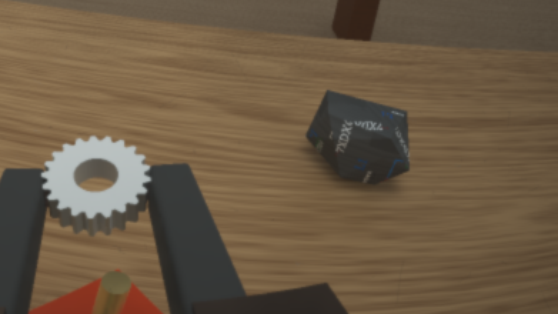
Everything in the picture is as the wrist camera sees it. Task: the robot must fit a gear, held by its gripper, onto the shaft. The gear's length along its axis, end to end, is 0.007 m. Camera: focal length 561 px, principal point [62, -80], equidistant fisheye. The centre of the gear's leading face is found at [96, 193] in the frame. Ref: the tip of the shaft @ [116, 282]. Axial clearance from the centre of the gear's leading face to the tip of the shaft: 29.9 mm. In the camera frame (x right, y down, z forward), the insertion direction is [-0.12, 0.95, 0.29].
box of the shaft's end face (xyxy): [101, 271, 131, 294]
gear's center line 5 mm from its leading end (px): [96, 180]
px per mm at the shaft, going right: 3.9
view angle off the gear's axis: 37°
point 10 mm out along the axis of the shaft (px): [123, 260]
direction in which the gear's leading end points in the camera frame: [0.07, 0.91, 0.42]
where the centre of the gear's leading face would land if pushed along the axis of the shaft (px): [79, 269]
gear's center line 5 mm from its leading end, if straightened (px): [100, 178]
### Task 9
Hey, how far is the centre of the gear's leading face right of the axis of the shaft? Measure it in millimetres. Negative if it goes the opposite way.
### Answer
-10.2
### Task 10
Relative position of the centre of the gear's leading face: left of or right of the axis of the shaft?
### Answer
left
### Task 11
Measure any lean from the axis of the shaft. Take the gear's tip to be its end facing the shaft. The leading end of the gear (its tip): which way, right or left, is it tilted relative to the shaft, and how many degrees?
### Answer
Right, 9°
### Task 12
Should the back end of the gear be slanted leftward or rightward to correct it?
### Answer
It should be slanted rightward.
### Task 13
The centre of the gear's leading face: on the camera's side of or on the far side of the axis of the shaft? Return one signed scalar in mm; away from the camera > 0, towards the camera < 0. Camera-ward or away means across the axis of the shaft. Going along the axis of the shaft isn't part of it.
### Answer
1.4
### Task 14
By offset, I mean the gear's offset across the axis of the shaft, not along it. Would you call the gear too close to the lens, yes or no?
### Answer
No
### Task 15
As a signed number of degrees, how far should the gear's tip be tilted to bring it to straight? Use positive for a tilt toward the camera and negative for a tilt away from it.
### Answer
+10°
